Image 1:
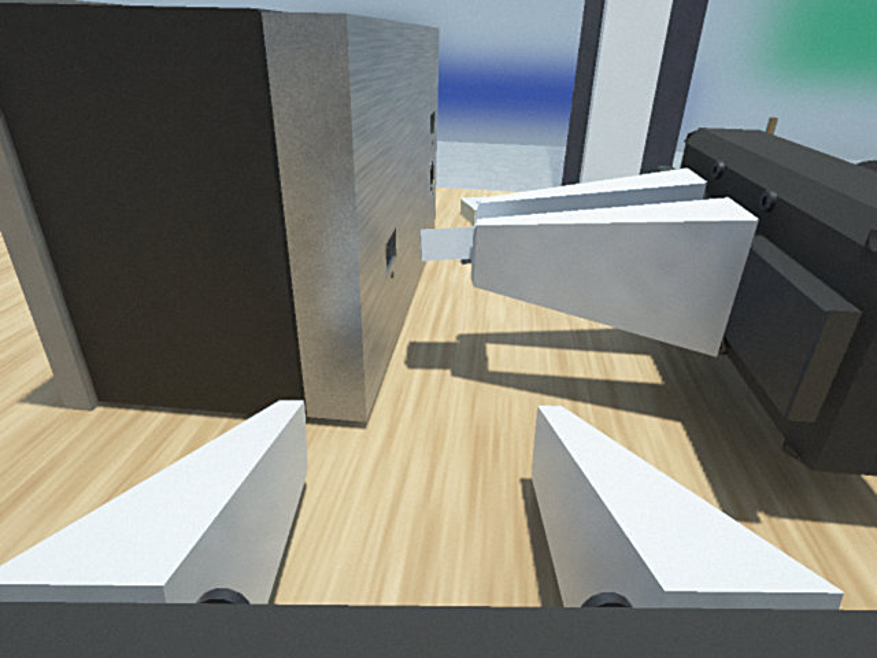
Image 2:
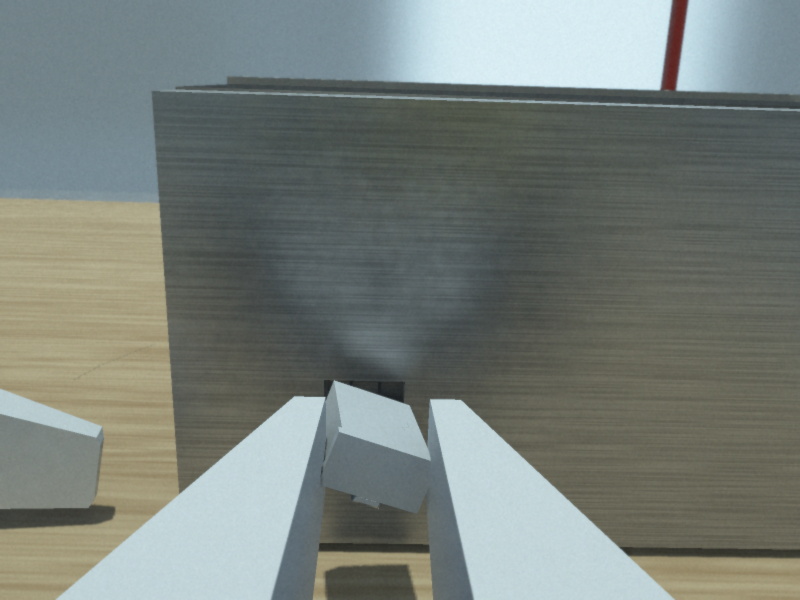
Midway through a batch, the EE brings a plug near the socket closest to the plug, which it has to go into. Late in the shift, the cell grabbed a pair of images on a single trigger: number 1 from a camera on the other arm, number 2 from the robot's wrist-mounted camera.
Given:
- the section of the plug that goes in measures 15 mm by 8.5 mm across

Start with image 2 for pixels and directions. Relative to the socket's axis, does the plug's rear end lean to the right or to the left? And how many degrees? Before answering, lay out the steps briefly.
Tip at [363, 412]
20 mm back along its center line: [375, 461]
If it were straight, that would be at [360, 469]
The difference has a component of 15.3 px to the right
At about 6.31 px/mm, that's 15.3 / 6.31 = 2.4 mm
Its rear end leans asin(2.4 / 20) = 7° that way, so its tip points to the left
Final answer: right, 7 degrees
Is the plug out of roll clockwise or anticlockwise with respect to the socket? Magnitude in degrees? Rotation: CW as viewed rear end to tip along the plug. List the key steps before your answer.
Across its tip, its midline runs from [325, 400] to [400, 425]
Matched to the socket, that would run from [322, 414] to [403, 411]
So it's rolled about 21° clockwise
Final answer: clockwise, 21 degrees
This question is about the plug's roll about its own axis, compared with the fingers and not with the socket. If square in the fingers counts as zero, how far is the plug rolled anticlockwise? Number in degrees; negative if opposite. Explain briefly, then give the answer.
Across its tip, its midline runs from [325, 400] to [400, 425]
Square in the fingers, that would run from [322, 414] to [403, 411]
So it's rolled about 20° clockwise
Final answer: -20
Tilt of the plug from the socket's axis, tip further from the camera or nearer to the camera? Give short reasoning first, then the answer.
Tip at [363, 412]
20 mm back along its center line: [375, 461]
If it were straight, that would be at [360, 469]
The difference has a component of 8.1 px nearer to the camera
At about 5.6 px/mm, that's 8.1 / 5.6 = 1.4 mm
Its rear end leans asin(1.4 / 20) = 4° that way, so its tip points further from the camera
Final answer: further
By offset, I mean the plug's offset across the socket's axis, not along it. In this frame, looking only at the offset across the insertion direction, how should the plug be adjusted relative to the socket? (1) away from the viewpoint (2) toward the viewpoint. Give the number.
1
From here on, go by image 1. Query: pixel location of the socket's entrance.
[391, 251]
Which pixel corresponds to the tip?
[421, 246]
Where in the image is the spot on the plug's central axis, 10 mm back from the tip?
[456, 244]
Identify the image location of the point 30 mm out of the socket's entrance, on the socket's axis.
[495, 257]
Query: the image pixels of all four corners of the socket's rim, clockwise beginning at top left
[396, 227], [396, 256], [386, 276], [385, 244]
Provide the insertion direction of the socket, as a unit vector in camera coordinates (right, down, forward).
[-0.99, -0.07, 0.09]
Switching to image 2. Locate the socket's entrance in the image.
[364, 402]
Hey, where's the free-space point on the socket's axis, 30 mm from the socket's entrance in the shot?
[358, 484]
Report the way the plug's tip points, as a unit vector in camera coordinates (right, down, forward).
[-0.15, -0.23, 0.96]
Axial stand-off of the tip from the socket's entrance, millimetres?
8.7 mm
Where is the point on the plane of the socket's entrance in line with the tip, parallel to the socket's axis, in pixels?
[364, 393]
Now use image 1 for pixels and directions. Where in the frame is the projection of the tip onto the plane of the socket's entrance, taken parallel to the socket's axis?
[391, 244]
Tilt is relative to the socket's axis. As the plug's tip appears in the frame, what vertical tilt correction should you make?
Tip tilted up
